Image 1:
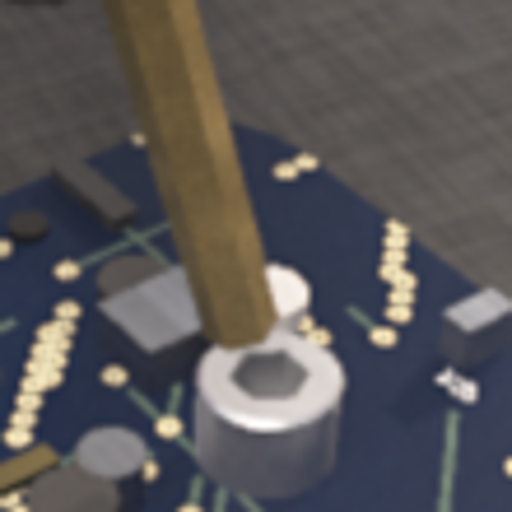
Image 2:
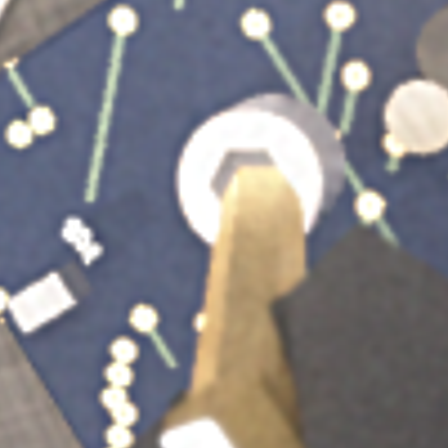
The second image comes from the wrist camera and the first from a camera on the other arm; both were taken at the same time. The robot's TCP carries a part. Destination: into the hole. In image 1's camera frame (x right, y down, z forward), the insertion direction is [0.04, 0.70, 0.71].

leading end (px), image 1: x=242, y=330
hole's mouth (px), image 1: x=269, y=375
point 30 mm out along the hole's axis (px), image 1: x=288, y=84
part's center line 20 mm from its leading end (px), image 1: x=188, y=140
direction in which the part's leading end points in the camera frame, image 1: [0.29, 0.70, 0.65]
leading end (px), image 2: x=261, y=202
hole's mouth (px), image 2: x=248, y=184
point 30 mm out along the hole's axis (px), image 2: x=127, y=270
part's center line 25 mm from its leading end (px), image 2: x=256, y=292
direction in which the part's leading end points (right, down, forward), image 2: [0.16, -0.06, 0.98]
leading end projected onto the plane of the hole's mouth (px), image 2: x=277, y=189
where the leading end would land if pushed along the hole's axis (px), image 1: x=240, y=373

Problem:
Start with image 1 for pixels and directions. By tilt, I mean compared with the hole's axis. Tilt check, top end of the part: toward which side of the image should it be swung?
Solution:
Right

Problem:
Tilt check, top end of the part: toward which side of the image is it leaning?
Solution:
Left

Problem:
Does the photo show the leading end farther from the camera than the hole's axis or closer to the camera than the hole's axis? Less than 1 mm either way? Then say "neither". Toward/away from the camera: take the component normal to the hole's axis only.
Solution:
neither

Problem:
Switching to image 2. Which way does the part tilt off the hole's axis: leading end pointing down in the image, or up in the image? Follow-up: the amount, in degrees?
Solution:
2° up

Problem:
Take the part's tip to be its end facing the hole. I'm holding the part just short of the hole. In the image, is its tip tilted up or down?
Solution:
Up
